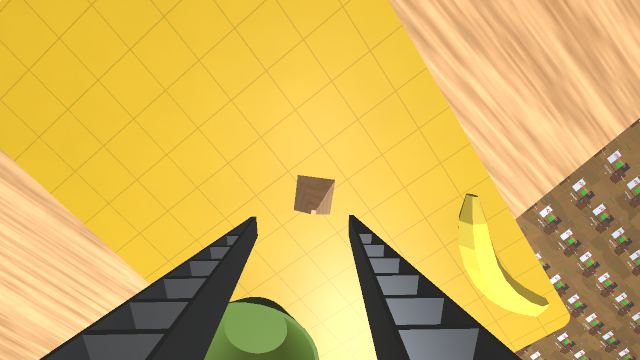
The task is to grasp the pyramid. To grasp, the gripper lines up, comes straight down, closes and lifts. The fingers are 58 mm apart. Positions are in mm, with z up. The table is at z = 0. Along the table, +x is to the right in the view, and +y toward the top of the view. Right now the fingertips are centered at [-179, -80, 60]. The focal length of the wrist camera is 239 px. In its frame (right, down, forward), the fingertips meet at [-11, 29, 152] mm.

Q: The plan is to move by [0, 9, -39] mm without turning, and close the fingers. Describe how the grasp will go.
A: It's held firmly, and lifts cleanly.
